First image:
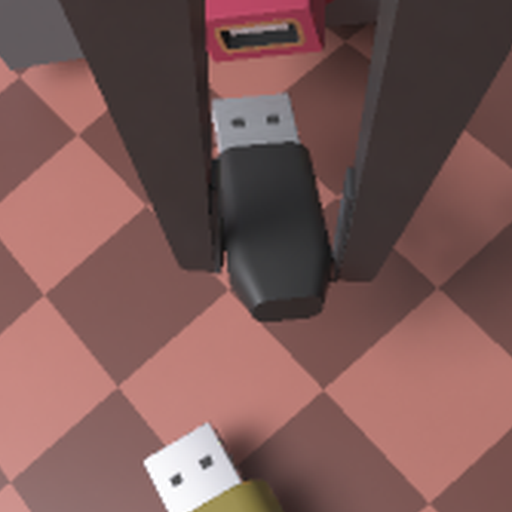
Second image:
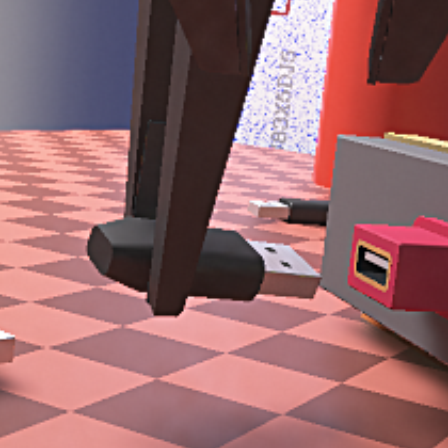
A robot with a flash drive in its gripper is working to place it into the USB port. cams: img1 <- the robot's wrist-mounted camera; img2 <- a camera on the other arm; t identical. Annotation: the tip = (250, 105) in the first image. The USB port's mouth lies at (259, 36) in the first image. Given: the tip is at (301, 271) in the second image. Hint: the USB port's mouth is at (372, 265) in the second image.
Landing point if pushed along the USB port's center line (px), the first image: (255, 44)
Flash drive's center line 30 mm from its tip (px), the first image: (278, 258)
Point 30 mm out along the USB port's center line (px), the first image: (247, 191)
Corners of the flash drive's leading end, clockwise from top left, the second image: (288, 244), (323, 276), (313, 300), (280, 267)
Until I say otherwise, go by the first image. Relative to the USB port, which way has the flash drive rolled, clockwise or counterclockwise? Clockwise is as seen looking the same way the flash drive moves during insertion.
Clockwise
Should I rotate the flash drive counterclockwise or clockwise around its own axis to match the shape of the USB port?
Counterclockwise
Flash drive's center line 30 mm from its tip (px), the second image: (147, 255)
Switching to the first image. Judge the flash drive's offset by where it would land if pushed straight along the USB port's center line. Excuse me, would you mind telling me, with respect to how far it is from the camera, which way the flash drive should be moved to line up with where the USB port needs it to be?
Nearer the camera
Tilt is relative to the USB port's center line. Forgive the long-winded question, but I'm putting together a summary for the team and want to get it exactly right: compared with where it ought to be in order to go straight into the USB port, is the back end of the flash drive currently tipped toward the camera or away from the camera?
Toward
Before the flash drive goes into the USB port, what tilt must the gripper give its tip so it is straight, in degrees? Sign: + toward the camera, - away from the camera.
+9°
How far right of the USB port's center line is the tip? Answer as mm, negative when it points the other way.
-0.6
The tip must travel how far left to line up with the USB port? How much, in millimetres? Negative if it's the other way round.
-0.6
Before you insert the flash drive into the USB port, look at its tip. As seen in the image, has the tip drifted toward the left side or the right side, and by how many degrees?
The left side, 11 degrees
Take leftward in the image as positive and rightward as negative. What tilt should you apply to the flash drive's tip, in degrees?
-11°
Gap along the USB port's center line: 12.6 mm
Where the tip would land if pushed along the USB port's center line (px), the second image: (367, 275)
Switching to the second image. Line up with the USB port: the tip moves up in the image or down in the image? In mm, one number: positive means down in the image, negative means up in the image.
-1.8
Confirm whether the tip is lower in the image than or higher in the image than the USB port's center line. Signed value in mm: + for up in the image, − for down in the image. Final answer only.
-1.8
